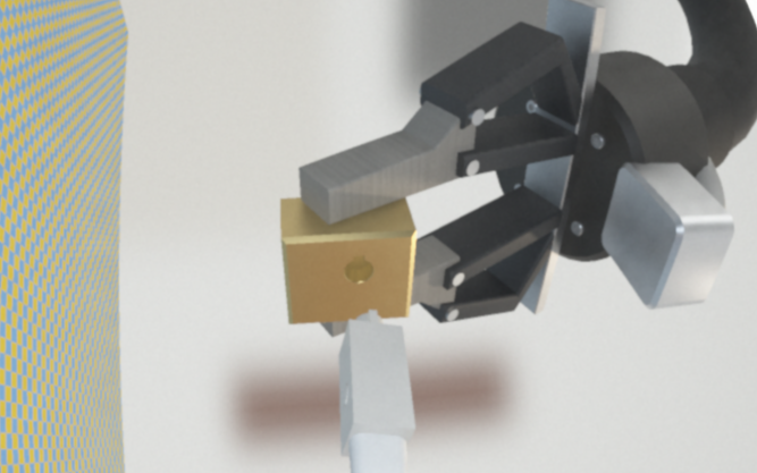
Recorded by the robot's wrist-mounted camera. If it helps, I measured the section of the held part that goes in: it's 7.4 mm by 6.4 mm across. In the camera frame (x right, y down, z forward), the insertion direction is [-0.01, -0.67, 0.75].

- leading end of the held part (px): x=368, y=323
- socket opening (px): x=358, y=271
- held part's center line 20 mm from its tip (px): x=374, y=395
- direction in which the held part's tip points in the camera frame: [0.04, -0.67, 0.74]
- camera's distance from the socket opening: 14.8 cm
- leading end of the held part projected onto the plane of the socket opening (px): x=357, y=259
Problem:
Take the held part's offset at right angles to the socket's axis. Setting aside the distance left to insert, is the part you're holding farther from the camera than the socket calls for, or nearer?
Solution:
Nearer
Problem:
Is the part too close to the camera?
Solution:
Yes.
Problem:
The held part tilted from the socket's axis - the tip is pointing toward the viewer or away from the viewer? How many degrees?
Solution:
0°
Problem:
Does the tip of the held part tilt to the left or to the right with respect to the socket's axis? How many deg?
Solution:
3° right
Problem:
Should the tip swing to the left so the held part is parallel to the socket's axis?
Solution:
yes
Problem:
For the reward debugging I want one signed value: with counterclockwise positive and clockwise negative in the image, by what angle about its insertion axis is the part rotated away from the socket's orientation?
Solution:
-12°
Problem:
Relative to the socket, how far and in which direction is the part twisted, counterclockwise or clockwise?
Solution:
It's twisted 12° clockwise.
